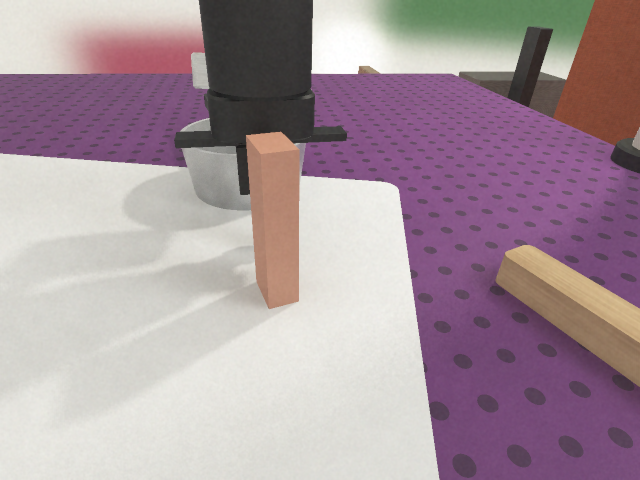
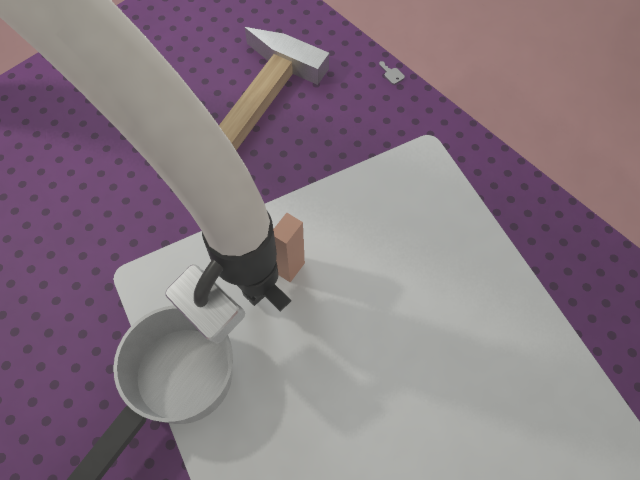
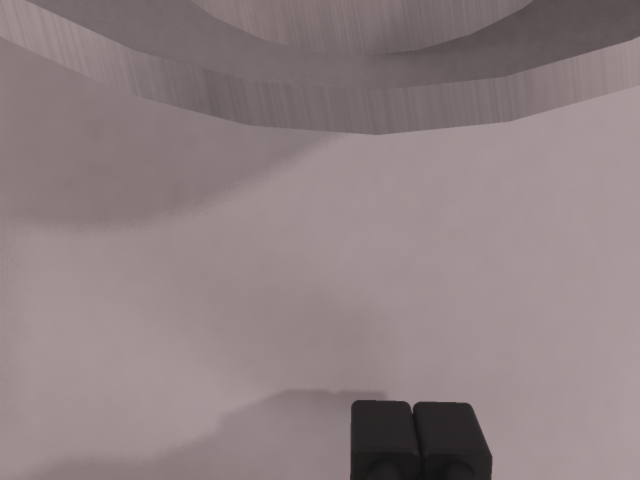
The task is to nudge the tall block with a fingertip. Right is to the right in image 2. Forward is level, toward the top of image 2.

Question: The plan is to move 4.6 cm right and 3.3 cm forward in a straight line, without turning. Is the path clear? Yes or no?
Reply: No
